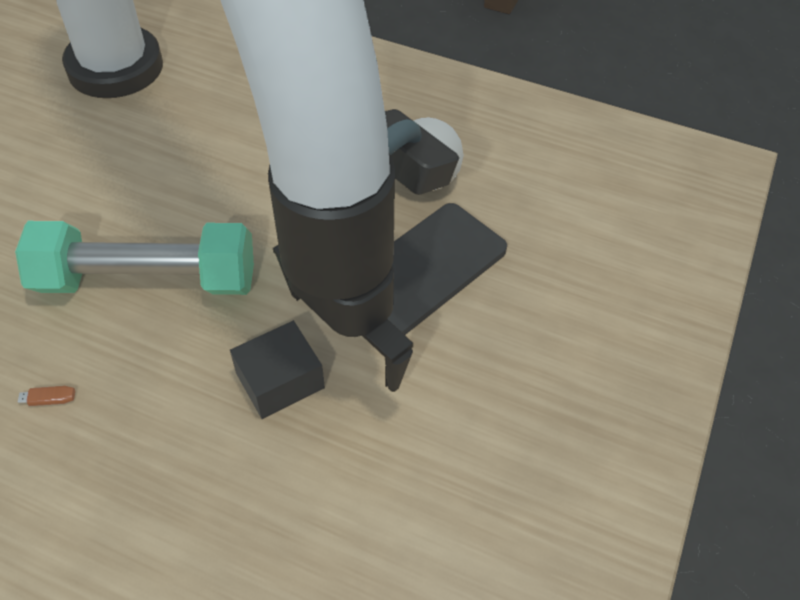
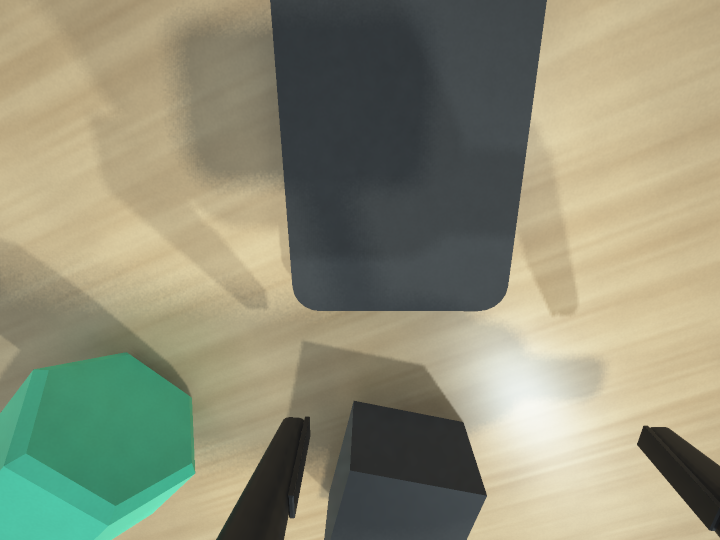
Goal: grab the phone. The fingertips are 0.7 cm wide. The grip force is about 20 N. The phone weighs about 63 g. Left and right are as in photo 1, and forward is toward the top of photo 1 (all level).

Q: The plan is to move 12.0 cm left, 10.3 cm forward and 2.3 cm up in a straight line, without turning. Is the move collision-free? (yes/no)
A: no
